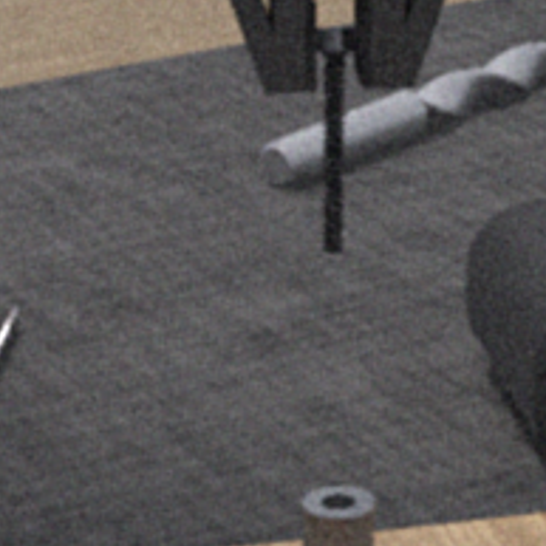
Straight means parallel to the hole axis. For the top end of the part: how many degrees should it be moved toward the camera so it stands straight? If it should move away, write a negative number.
+22°
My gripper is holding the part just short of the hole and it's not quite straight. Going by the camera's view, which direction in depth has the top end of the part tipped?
Away from the camera
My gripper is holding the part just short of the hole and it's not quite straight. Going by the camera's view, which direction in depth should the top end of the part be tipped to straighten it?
Toward the camera
